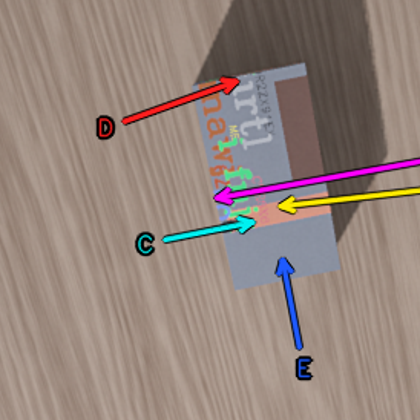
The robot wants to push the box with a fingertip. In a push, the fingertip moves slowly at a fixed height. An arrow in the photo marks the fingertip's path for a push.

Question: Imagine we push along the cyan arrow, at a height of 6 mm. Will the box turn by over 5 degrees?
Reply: Yes.
